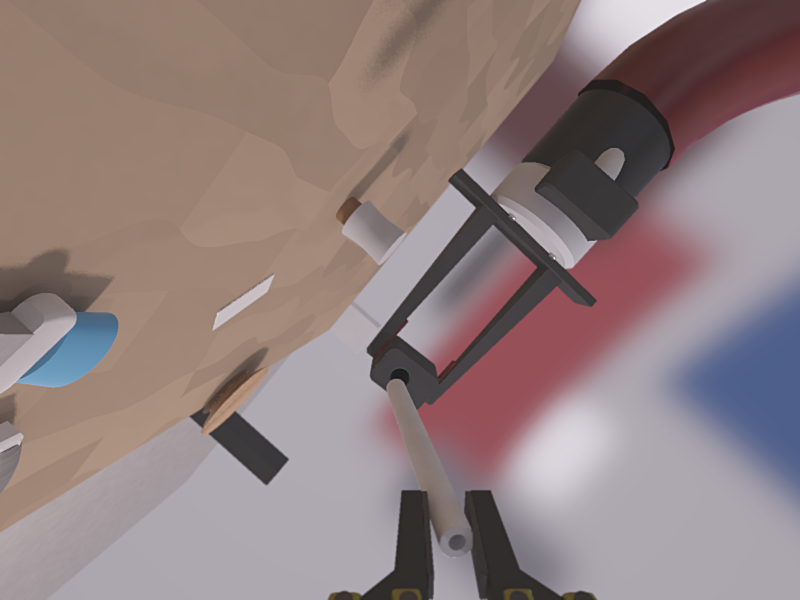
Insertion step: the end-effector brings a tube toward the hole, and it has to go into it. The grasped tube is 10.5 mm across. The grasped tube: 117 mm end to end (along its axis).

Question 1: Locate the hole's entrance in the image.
(399, 377)
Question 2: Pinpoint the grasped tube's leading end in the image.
(395, 388)
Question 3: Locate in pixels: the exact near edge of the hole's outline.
(399, 368)
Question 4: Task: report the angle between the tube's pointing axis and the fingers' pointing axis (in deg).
12°
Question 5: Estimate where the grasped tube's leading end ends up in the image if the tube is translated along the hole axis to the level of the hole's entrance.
(396, 373)
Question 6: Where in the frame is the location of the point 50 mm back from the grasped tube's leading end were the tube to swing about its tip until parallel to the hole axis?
(394, 437)
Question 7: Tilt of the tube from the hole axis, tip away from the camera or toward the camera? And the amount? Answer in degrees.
away, 3°
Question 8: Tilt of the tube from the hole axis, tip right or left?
left
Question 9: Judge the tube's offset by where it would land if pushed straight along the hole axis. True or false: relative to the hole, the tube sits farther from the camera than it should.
False
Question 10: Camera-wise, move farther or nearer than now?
Farther
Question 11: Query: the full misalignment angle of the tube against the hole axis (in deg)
10°
